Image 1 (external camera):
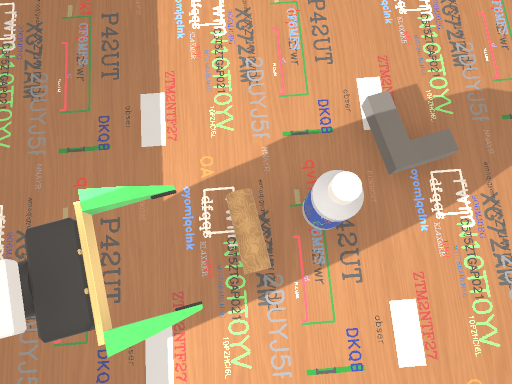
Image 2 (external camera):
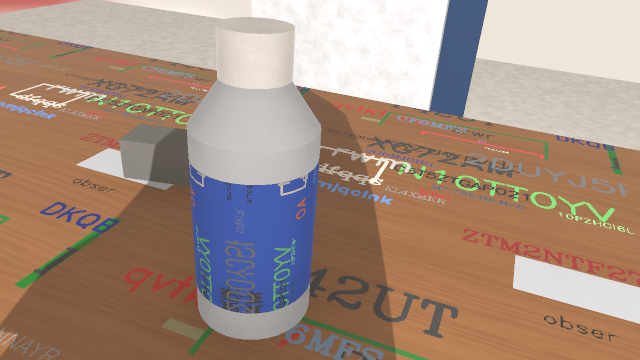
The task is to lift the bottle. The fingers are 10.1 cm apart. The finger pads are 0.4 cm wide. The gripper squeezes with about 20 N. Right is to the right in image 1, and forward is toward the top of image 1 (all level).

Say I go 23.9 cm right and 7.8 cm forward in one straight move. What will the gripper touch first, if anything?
The bottle
